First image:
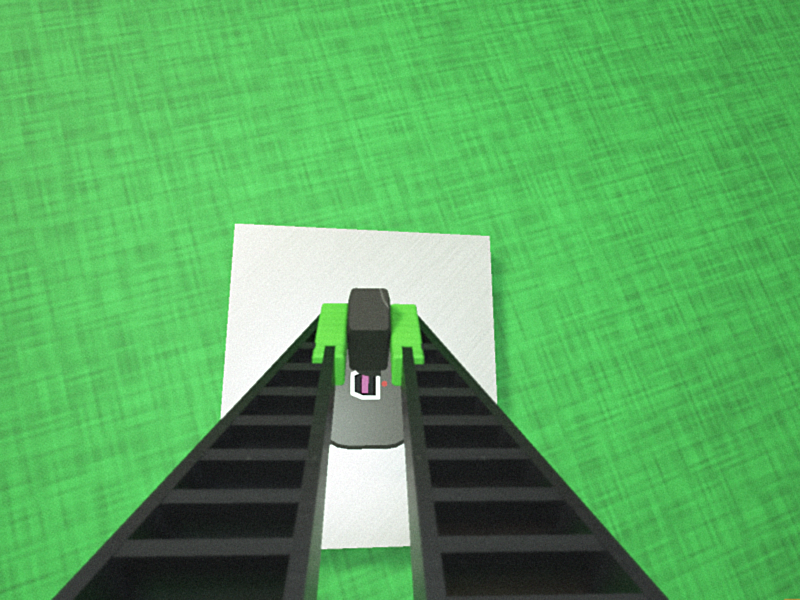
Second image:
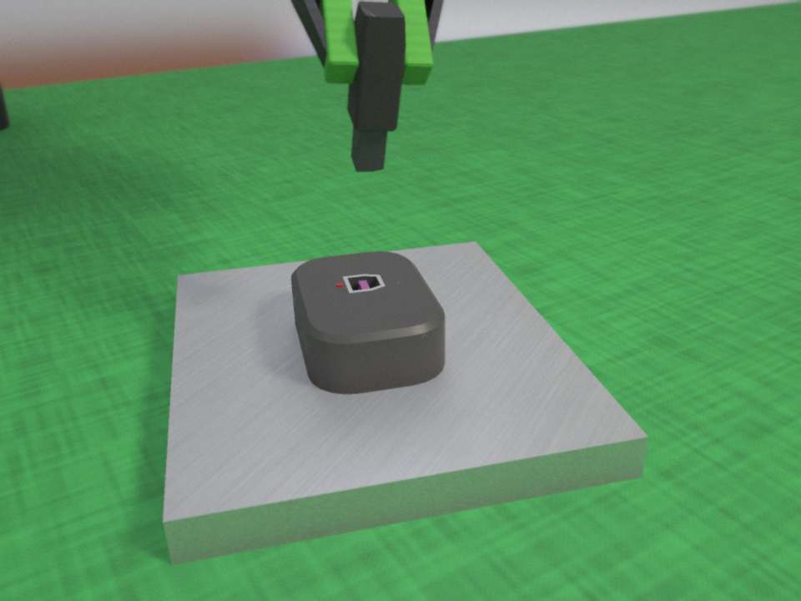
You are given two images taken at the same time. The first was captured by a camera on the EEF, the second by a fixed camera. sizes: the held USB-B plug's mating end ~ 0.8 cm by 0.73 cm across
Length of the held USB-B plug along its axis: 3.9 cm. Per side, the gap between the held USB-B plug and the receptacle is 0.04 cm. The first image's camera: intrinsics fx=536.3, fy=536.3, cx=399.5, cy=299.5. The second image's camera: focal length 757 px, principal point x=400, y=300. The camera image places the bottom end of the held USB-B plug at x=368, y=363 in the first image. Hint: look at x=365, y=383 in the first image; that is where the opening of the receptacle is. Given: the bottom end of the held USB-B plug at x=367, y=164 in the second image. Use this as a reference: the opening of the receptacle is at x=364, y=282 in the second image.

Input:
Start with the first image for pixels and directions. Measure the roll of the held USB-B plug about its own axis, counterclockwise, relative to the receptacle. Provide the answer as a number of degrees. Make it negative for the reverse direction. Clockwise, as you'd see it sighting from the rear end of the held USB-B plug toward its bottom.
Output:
-1
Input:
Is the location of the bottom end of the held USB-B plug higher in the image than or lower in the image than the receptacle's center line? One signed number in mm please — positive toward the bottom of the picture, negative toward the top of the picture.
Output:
-3
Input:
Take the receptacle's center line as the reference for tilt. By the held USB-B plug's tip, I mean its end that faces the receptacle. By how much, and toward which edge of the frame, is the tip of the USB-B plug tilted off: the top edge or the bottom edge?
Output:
12° toward the bottom edge
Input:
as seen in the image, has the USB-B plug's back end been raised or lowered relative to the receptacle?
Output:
it's been raised.
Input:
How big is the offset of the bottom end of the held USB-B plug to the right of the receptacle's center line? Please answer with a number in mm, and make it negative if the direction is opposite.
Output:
-2
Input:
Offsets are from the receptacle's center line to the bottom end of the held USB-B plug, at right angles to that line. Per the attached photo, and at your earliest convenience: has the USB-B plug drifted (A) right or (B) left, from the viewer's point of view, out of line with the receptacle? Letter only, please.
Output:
B
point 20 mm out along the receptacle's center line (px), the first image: x=370, y=378
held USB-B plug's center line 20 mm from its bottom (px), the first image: x=368, y=338
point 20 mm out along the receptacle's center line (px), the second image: x=360, y=214
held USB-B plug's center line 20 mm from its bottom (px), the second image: x=374, y=89
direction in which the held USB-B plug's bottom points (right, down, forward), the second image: [-0.11, 0.79, 0.60]
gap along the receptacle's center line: 34 mm
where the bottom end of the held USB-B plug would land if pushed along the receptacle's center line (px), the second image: x=372, y=286
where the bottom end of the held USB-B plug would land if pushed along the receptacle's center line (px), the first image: x=360, y=375
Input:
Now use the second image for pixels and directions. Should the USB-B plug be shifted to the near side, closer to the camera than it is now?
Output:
No
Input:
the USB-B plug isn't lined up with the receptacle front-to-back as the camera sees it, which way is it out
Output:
forward, toward the camera
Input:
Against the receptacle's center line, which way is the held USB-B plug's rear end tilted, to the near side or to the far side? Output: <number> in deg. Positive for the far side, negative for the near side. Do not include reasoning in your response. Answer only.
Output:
-11
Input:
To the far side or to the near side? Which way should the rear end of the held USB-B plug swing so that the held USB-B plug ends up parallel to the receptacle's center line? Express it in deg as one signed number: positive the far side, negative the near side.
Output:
11
